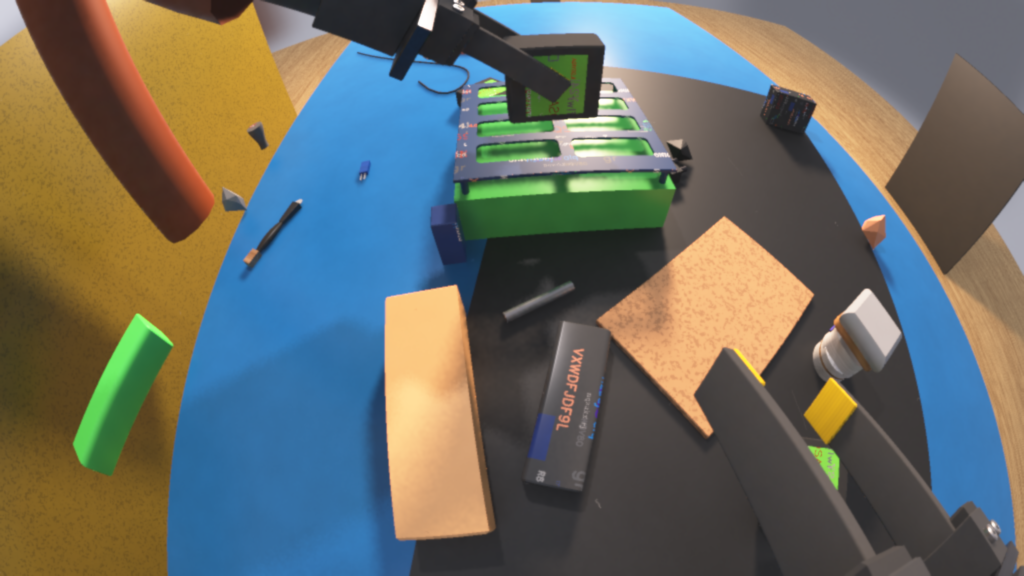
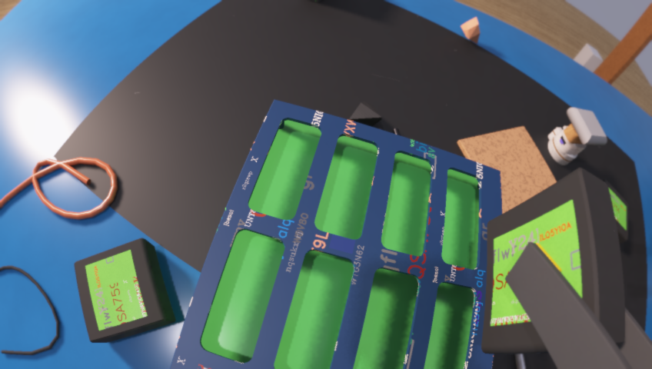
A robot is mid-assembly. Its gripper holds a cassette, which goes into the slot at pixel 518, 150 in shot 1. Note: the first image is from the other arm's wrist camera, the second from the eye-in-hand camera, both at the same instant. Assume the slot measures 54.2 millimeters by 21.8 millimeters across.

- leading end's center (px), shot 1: [552, 112]
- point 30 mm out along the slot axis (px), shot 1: [515, 109]
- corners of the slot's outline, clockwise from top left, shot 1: [476, 144], [557, 138], [562, 157], [475, 163]
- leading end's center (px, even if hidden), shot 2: [502, 286]
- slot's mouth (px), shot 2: [450, 342]
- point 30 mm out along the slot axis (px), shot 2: [491, 340]
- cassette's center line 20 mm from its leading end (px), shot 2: [541, 276]
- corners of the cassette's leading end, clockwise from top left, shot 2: [487, 222], [516, 231], [513, 351], [480, 350]
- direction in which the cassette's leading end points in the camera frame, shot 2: [-0.22, 0.42, 0.88]
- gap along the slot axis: 29 mm
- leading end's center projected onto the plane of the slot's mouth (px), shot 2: [464, 298]
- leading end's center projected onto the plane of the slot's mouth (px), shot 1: [551, 151]

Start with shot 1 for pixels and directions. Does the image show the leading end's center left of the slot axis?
no

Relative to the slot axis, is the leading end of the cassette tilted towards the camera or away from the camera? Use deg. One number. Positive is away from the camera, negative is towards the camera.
4.9

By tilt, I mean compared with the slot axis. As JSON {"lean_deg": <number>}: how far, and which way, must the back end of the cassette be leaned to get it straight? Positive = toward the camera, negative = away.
{"lean_deg": -4.9}

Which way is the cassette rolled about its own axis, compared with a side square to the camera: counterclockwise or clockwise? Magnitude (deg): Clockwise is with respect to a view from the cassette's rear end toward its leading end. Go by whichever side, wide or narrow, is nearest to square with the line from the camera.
10.6° counterclockwise

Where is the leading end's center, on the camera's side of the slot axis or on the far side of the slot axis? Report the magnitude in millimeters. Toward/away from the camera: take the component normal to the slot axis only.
2 mm to the camera's side

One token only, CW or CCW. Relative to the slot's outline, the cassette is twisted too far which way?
CCW

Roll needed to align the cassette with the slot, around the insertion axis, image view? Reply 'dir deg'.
cw 2.2
